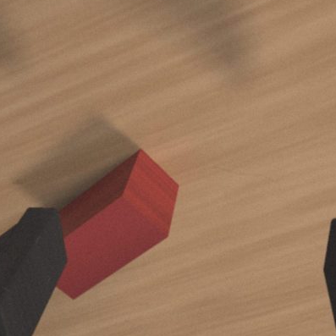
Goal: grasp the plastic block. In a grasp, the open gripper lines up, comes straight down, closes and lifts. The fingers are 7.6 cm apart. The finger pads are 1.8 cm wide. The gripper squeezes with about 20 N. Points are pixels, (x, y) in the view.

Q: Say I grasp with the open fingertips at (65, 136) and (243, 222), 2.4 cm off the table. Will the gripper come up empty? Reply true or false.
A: true
